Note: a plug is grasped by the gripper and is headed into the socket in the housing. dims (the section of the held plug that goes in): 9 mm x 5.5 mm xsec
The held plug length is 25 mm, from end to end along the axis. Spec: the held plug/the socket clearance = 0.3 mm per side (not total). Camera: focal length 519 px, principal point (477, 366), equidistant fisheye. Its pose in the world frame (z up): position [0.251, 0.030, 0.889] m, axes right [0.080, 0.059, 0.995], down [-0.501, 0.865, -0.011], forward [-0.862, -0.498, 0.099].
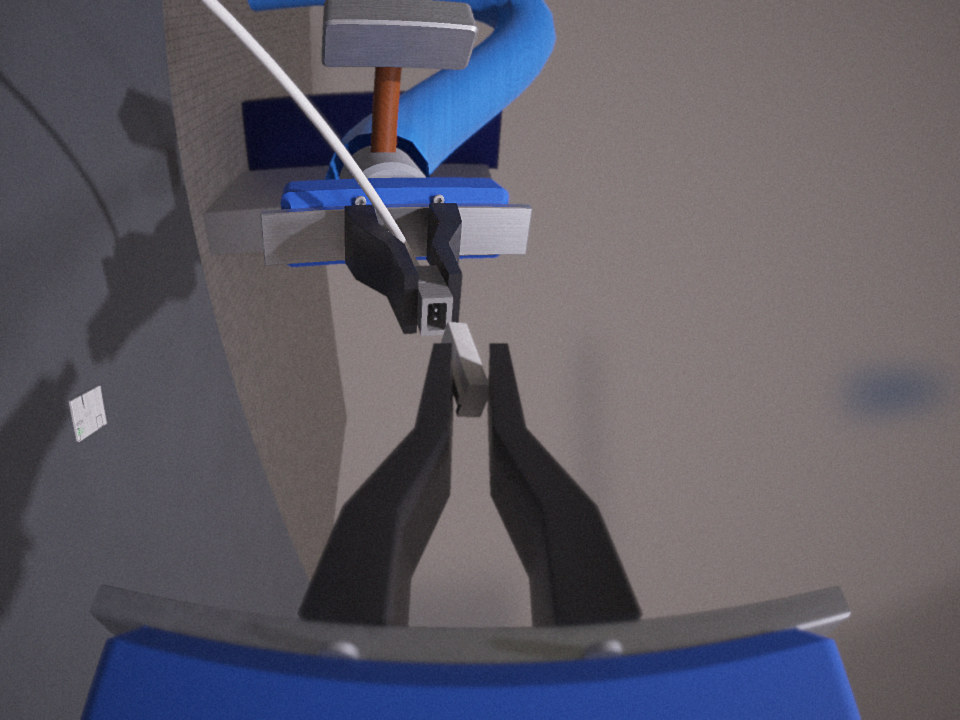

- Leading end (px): (452, 335)
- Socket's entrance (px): (436, 316)
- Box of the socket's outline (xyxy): [426, 302, 447, 331]
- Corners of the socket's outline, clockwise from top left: (427, 303), (447, 302), (445, 329), (426, 331)
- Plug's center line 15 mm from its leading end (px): (465, 372)
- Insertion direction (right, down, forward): [-0.27, -0.55, 0.79]
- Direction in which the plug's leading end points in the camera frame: [-0.24, -0.65, 0.72]
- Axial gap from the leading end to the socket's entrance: 20.1 mm
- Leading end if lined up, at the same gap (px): (451, 351)
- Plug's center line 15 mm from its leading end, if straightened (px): (466, 366)
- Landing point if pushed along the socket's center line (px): (437, 301)
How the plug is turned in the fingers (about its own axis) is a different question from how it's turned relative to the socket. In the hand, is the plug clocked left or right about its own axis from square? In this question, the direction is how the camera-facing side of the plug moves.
Right
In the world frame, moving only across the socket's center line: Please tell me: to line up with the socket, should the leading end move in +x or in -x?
-x
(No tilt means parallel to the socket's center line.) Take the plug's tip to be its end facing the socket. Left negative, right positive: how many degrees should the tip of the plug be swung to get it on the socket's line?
-3°
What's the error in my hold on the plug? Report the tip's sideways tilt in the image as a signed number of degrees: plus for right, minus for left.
3°
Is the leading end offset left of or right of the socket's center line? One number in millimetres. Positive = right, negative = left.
+1.9
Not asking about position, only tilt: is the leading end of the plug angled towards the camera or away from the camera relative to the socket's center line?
Towards
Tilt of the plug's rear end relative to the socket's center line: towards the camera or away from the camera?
Away
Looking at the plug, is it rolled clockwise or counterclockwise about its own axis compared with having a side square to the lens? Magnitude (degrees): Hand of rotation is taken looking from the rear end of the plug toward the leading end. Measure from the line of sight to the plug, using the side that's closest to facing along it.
30 degrees clockwise
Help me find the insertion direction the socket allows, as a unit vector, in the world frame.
[-0.42, -0.89, -0.18]
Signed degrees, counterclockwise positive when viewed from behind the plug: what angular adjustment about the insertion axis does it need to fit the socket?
+10
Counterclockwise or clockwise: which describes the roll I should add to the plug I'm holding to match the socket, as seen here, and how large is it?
Counterclockwise, 10°.
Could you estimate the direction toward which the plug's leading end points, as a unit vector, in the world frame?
[-0.31, -0.94, -0.16]
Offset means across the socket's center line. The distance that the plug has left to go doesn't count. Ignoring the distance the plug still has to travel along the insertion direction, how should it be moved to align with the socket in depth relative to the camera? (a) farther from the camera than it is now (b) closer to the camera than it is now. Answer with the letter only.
a
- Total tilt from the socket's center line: 7 degrees
